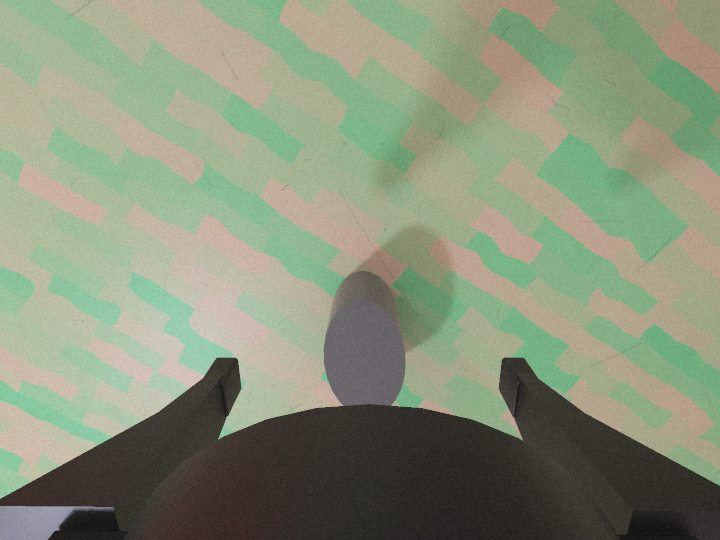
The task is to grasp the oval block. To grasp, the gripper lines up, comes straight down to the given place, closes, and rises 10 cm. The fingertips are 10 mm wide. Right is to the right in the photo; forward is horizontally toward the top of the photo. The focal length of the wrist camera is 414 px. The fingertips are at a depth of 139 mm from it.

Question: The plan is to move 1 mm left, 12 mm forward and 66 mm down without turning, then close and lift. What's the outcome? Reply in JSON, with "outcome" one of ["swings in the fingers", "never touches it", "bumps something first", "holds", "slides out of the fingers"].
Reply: {"outcome": "slides out of the fingers"}
